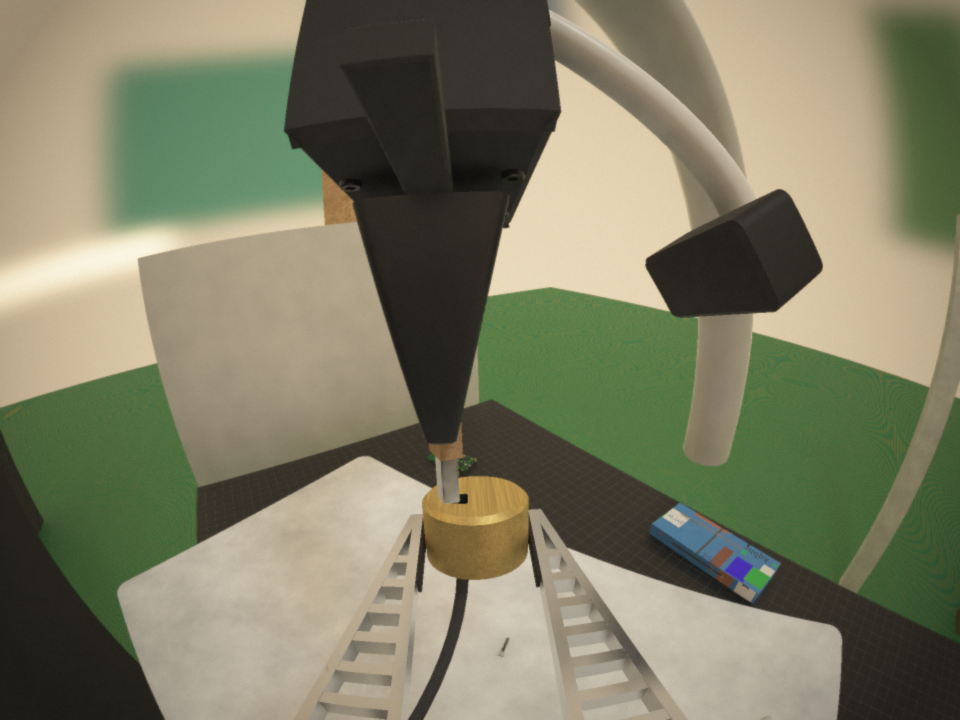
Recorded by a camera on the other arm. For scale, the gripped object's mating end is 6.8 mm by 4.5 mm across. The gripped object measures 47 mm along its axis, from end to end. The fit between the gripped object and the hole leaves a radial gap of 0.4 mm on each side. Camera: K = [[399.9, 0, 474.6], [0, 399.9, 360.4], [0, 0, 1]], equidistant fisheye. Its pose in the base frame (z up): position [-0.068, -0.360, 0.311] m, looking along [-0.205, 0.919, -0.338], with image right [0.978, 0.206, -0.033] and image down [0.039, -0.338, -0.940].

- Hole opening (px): [459, 498]
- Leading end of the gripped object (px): [448, 498]
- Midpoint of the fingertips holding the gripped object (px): [444, 429]
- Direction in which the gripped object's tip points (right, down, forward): [0.04, 0.99, 0.11]
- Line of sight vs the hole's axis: 64°
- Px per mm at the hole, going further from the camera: 1.4
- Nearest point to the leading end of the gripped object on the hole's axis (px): [458, 476]
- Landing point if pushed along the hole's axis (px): [450, 522]
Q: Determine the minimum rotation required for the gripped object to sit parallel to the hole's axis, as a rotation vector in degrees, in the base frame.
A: [0, 0, 0]
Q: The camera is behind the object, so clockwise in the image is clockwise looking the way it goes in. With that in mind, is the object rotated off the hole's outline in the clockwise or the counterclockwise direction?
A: It's rotated off in the counterclockwise direction.
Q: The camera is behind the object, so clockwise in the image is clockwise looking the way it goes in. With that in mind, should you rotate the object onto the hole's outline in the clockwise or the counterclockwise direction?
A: Rotate it in the clockwise direction.
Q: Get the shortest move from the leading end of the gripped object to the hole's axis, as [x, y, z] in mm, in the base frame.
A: [-1.2, 15.0, -3.6]
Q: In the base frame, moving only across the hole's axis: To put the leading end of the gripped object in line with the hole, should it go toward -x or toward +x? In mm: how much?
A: -x, 1 mm
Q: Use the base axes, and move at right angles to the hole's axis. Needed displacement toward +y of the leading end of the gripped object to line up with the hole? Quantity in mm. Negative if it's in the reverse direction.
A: 15
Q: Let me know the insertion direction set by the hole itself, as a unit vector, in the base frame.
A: [0.05, -0.23, -0.97]
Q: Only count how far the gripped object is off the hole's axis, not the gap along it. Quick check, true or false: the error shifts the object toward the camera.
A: True
